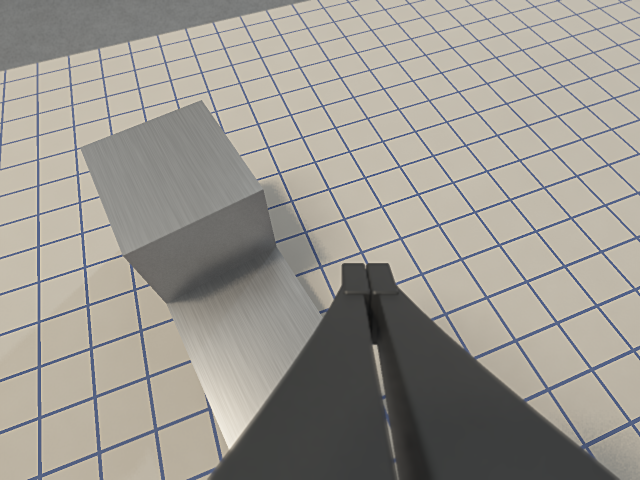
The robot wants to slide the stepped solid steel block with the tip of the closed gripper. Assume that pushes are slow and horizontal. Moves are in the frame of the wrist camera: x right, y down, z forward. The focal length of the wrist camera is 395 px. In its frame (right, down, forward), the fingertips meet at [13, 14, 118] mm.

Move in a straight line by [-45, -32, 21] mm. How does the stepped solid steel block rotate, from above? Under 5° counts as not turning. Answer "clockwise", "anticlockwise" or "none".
anticlockwise

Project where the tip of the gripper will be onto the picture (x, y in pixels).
[229, 190]

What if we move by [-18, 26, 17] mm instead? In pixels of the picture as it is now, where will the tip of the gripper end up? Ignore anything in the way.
[307, 357]
